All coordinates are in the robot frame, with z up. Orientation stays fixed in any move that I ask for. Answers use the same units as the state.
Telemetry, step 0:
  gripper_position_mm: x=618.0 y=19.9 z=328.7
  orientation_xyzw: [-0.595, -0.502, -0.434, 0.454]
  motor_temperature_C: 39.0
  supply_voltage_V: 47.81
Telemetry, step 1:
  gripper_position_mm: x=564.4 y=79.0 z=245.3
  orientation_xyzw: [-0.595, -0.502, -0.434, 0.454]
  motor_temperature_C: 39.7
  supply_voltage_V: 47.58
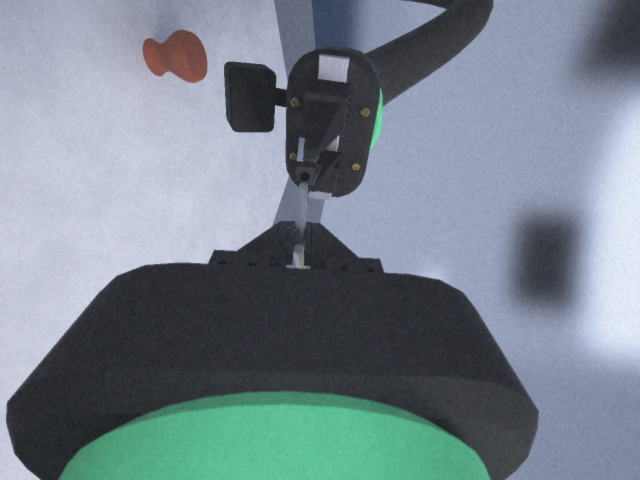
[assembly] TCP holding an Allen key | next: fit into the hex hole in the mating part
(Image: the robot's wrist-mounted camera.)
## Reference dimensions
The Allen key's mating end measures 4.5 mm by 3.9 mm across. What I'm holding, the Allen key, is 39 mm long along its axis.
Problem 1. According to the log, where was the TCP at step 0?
x=618.0 y=19.9 z=328.7
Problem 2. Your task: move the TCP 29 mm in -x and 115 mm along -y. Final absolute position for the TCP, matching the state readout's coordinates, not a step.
x=535.4 y=-36.0 z=245.3
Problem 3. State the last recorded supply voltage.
47.58 V
